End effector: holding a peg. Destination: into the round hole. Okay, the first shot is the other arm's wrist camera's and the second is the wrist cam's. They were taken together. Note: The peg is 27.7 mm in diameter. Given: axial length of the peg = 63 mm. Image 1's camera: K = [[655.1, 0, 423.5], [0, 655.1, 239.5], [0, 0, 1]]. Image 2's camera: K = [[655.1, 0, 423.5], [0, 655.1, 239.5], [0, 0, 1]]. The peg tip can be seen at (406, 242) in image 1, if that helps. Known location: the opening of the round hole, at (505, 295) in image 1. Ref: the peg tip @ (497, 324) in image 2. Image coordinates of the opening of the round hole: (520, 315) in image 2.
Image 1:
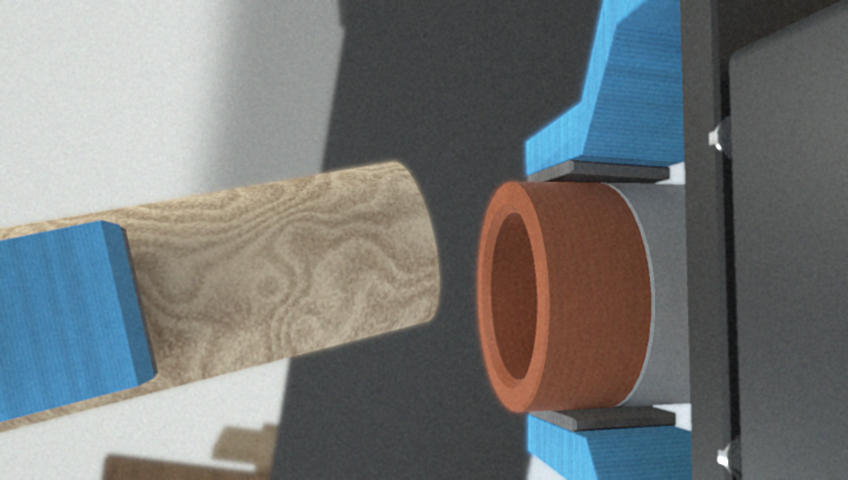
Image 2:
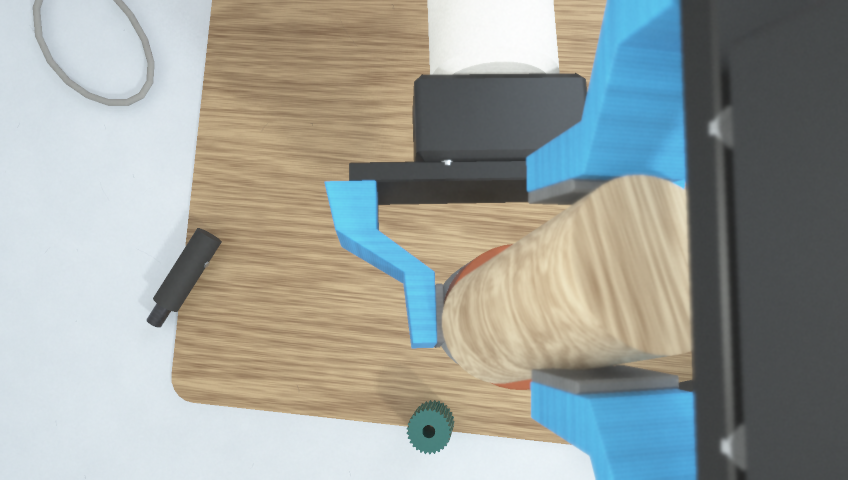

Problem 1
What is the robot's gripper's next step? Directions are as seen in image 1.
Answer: Swing the peg's tail end 12° toward the top of the picture and 9° away from the viewer, pivoting on its leading end. Move the peg 9.1 mm toward the bottom of the picture and 2.2 mm toward the viewer. Then push it straight in.
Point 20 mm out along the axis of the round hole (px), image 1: (389, 297)
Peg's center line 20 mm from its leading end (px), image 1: (290, 267)
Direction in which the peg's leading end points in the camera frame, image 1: [0.92, -0.20, 0.33]
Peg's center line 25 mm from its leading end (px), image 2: (543, 306)
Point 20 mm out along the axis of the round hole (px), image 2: (538, 315)
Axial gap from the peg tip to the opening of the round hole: 16.6 mm
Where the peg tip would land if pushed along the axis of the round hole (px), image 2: (486, 324)
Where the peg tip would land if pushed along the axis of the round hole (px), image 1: (501, 242)
